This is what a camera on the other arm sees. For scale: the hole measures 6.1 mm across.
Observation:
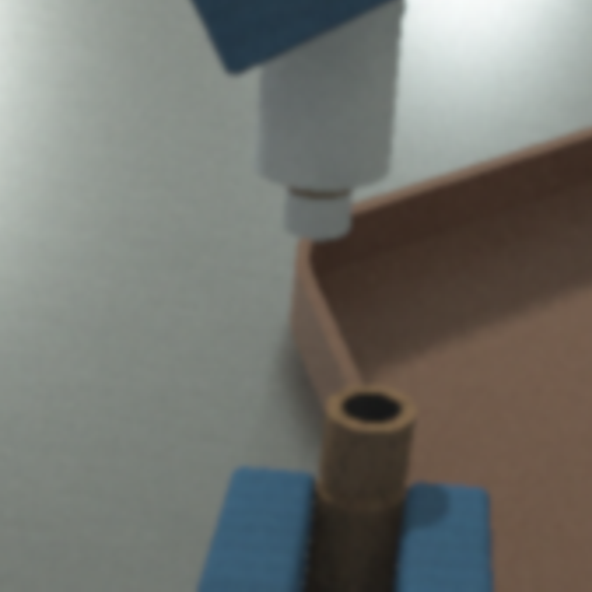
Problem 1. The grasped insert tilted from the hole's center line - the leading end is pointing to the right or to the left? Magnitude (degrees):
2 degrees right
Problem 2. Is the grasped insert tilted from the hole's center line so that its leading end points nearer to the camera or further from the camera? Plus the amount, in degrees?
0 degrees
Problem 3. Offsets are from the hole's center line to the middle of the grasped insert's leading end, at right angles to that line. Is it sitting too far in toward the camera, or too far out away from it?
Too far in toward the camera
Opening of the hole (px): [371, 407]
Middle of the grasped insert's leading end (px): [316, 227]
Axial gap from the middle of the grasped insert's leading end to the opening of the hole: 2.24 cm
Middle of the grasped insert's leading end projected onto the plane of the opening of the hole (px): [283, 482]
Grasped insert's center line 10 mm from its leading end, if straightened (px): [330, 113]
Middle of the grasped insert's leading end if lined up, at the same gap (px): [400, 181]
